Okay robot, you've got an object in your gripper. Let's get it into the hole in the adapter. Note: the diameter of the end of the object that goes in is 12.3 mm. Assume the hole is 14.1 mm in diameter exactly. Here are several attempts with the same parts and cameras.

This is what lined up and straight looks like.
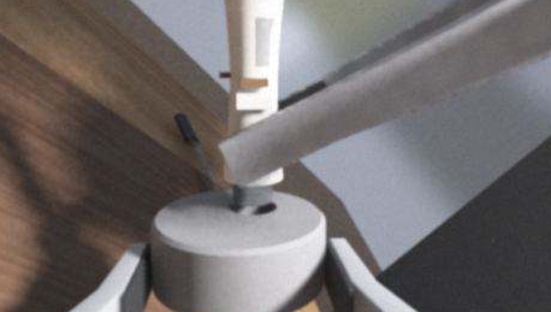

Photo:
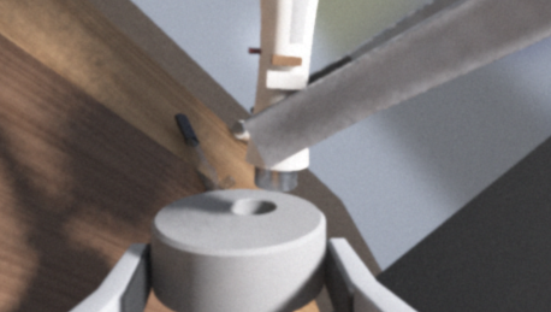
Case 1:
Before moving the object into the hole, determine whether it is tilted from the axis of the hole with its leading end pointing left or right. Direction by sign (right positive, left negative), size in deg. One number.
-3.7
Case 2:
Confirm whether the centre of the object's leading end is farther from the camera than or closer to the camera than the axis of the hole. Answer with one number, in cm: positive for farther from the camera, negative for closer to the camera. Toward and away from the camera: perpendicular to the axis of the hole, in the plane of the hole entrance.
-0.91
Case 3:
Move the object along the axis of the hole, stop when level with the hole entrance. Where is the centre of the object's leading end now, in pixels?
(274, 217)

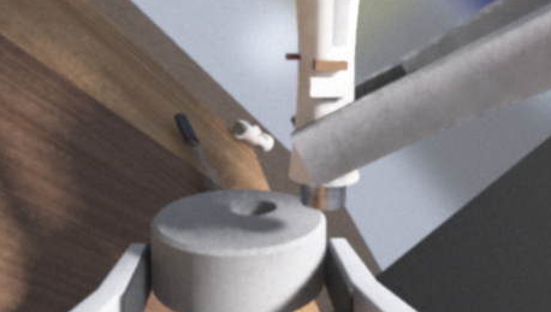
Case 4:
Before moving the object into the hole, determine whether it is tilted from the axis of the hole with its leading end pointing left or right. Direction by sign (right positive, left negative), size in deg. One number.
-0.3
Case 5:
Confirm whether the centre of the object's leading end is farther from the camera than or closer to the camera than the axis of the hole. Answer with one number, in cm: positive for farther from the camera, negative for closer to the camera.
-2.25
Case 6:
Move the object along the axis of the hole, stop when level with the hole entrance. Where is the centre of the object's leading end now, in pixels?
(322, 236)

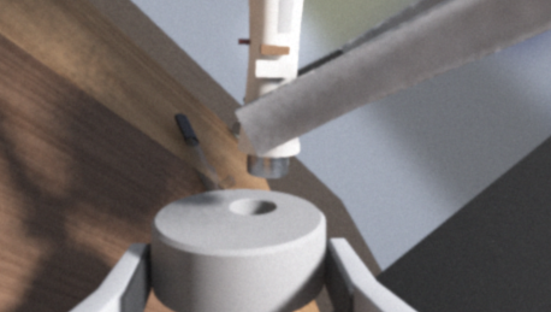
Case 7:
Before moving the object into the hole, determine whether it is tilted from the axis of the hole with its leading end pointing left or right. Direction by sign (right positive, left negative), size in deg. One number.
-2.4
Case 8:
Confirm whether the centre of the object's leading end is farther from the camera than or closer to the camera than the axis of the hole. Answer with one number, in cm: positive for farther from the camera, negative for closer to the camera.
-0.51
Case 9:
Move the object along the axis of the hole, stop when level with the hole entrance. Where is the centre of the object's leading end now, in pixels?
(266, 212)

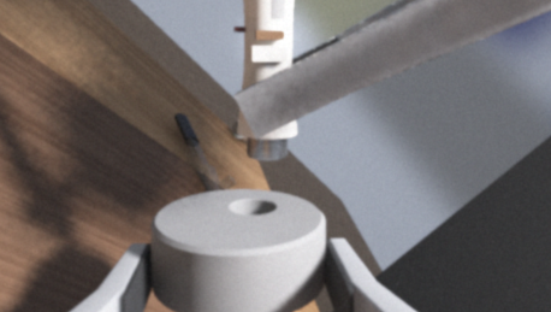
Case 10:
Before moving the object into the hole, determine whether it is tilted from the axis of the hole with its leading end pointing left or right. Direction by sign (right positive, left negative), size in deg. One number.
-0.2
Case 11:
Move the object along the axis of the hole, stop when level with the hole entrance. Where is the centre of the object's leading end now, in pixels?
(266, 206)

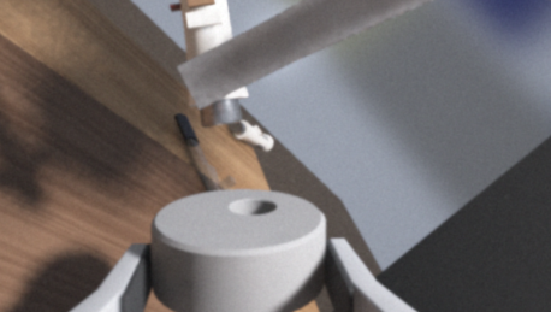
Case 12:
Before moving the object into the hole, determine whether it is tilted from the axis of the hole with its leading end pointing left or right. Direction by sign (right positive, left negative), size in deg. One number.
9.3
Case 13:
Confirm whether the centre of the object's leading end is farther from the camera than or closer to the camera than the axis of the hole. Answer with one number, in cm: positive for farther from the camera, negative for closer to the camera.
0.15
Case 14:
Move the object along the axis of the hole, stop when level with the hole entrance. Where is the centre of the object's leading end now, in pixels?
(222, 205)

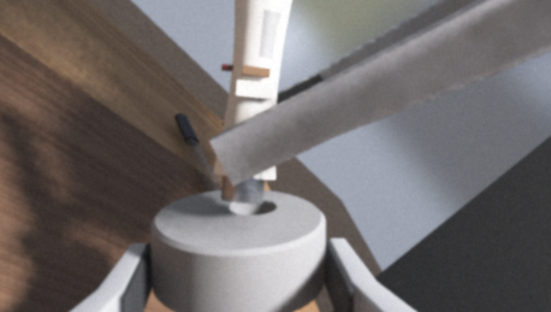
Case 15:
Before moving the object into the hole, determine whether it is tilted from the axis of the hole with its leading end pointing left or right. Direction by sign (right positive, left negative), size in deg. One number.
-5.9
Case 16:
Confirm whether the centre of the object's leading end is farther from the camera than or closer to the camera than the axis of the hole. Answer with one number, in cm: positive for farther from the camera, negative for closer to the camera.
-0.89
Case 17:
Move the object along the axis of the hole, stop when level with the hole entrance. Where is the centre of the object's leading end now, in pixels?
(241, 217)

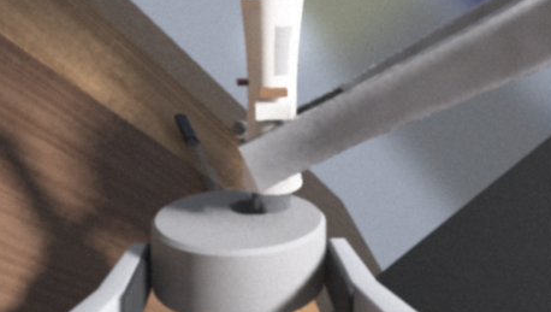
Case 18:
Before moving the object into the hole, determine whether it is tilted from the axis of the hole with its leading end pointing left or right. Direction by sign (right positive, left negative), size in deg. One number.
0.4
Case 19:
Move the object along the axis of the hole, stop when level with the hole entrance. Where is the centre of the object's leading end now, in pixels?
(271, 206)
